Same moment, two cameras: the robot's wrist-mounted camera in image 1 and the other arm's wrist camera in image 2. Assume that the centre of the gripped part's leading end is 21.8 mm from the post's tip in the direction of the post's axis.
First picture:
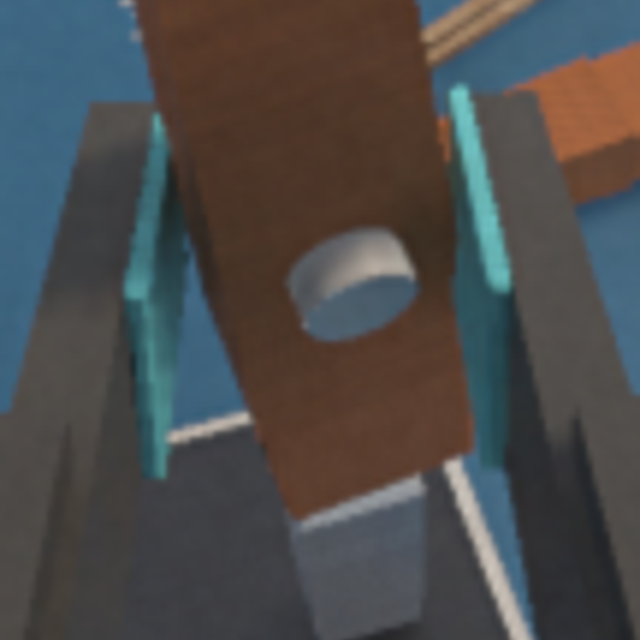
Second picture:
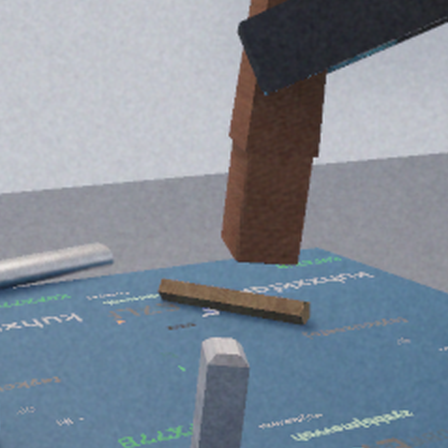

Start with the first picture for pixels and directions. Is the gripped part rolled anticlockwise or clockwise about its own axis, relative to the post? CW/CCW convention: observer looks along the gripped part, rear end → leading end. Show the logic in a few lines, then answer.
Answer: Across its leading end, its midline runs from [268, 464] to [450, 392]
Matched to the post, that would run from [266, 458] to [452, 398]
So it's rolled about 4° anticlockwise
=> Anticlockwise
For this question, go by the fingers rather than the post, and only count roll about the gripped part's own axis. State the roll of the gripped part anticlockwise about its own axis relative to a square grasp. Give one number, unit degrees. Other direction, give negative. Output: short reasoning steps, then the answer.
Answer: Across its leading end, its midline runs from [268, 464] to [450, 392]
Square in the fingers, that would run from [262, 434] to [458, 421]
So it's rolled about 20° anticlockwise
=> 20
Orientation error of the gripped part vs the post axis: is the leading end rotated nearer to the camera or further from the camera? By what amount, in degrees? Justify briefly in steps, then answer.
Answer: If it were straight, the gripped part would be seen about 22° from end-on
It's seen about 22° from end-on
Its rear end leans 22 - 22 = 0°
=> 0°
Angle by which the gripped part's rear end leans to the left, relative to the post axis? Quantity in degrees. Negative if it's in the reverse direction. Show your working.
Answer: Leading end at [360, 429]
50 mm back along its center line: [302, 160]
If it were straight, that would be at [339, 148]
The difference has a component of 37.7 px to the left
At about 14.78 px/mm, that's 37.7 / 14.78 = 2.6 mm
Its rear end leans asin(2.6 / 50) = 3° that way, so its leading end points to the right
=> 3
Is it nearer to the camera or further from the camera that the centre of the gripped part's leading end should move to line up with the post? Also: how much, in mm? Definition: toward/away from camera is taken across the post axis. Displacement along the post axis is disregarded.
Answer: Further, 4.3 mm
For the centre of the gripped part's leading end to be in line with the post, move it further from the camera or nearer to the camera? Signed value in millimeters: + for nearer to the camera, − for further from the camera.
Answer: -4.3
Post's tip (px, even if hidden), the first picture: [348, 469]
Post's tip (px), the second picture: [226, 345]
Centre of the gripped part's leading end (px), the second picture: [257, 251]
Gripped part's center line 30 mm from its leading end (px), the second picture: [275, 112]
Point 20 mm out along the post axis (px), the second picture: [236, 257]
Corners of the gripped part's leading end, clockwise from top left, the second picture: [219, 237], [278, 240], [299, 266], [235, 262]
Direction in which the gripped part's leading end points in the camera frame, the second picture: [-0.08, 0.96, 0.27]
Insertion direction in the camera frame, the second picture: [-0.08, 0.97, 0.21]
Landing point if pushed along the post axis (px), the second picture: [246, 346]
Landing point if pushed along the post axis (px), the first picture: [365, 505]
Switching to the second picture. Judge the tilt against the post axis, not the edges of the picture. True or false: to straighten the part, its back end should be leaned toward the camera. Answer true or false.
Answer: false
